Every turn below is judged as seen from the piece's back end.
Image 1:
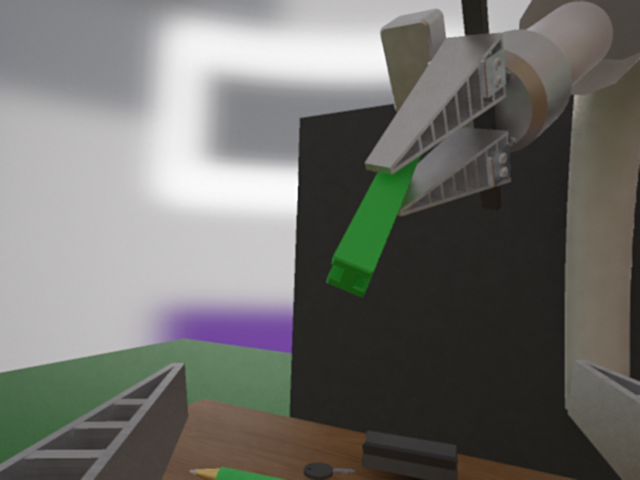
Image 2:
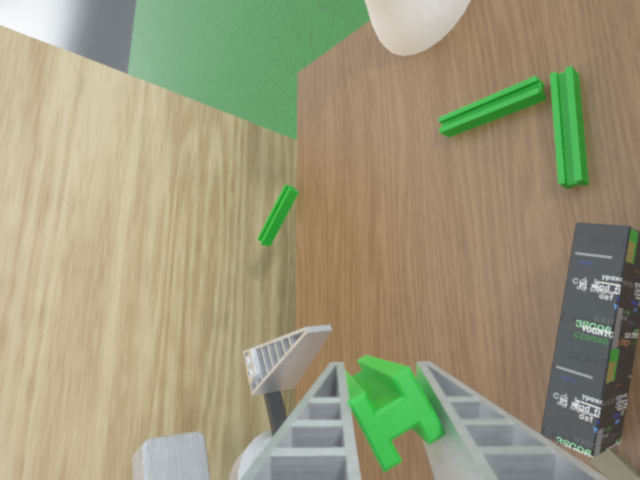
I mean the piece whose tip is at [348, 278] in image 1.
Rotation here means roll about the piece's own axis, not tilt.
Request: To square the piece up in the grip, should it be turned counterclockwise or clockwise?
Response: Clockwise
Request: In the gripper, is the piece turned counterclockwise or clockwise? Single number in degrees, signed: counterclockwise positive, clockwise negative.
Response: 28
